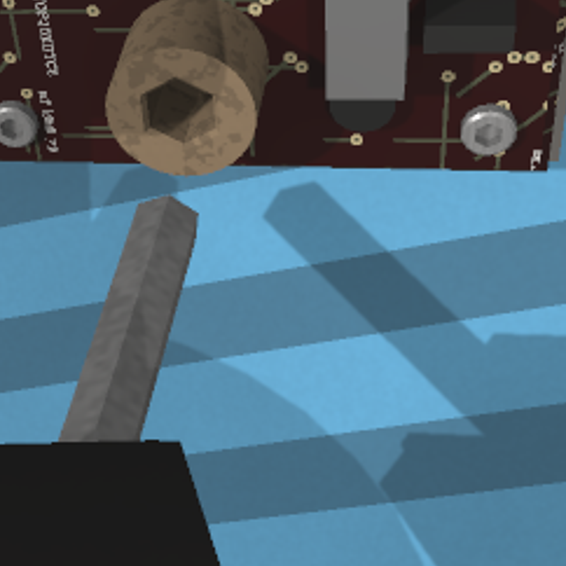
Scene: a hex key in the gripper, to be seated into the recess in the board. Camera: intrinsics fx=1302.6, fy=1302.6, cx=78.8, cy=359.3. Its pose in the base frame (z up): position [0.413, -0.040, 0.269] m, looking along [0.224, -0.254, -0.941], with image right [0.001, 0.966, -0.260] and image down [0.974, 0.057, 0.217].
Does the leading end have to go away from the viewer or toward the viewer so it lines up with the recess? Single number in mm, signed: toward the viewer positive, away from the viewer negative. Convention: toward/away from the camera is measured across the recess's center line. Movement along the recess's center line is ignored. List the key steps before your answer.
Leading end at (168, 219), recess at (180, 114)
Gap along the axis ≈ 2.1 mm
Pushed straight in, it lands at (171, 205)
Its miss has a component of 89.5 px away from the viewer
Scale that way ≈ 9.07 px/mm
Offset = 89.5 / 9.07 = 9.9 mm
So: 9.9
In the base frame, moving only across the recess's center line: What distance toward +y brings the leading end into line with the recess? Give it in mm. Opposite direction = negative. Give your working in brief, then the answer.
Move to the right ≈ -1.5 mm, along [0.26, 0.95, -0.16]
Move away from the viewer ≈ -9.9 mm, along [0.81, -0.31, -0.51]
y: -1.5 × 0.95 + -9.9 × -0.31 = 1.6 mm
So: 1.6
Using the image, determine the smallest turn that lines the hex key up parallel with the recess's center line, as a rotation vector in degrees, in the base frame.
[-1, 1, 1]
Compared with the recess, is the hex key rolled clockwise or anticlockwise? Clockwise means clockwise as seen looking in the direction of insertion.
clockwise
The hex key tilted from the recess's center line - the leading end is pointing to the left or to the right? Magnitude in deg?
1° right
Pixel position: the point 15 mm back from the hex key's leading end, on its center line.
(133, 332)
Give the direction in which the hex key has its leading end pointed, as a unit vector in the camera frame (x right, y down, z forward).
[0.24, -0.69, 0.68]
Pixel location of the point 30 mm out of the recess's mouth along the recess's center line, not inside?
(108, 362)
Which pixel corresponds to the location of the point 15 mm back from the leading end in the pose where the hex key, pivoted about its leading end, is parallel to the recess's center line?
(136, 334)
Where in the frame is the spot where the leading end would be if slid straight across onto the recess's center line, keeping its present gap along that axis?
(176, 128)
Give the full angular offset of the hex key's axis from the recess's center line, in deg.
1
